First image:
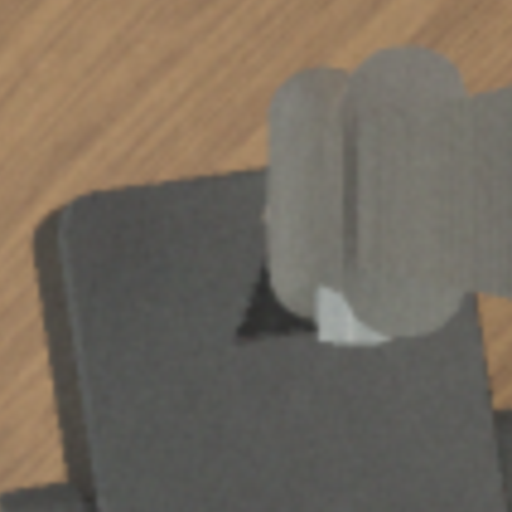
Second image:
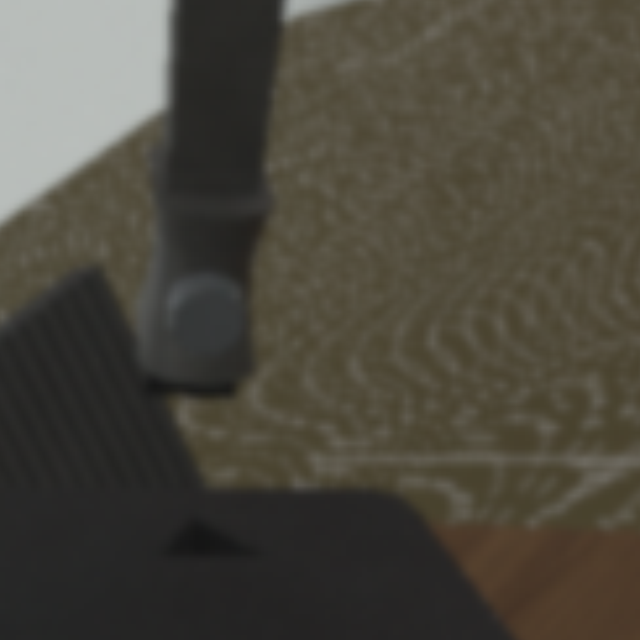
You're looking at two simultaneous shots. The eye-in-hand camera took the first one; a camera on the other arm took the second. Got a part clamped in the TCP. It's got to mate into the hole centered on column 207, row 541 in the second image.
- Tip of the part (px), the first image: (299, 194)
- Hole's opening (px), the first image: (278, 305)
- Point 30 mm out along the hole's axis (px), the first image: (420, 295)
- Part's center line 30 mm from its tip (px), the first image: (473, 192)
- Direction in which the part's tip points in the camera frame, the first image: [-0.11, -0.09, 0.99]
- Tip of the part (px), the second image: (188, 387)
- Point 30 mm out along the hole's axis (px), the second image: (232, 212)
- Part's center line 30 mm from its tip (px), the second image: (219, 64)
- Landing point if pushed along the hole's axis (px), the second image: (180, 500)
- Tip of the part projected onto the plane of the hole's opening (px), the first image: (257, 207)

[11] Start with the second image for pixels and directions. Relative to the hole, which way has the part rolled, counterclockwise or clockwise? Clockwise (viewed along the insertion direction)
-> Clockwise

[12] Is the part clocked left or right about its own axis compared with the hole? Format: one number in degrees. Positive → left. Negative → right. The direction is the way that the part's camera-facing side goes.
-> 6

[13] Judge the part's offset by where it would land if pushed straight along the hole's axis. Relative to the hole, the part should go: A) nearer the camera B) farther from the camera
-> A

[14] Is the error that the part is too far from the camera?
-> Yes

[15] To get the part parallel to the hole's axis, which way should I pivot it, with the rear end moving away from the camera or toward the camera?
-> Away

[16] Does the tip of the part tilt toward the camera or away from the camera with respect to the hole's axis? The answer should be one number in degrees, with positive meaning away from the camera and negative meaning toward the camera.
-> 6

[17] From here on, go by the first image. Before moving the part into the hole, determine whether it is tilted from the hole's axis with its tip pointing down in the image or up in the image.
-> Up
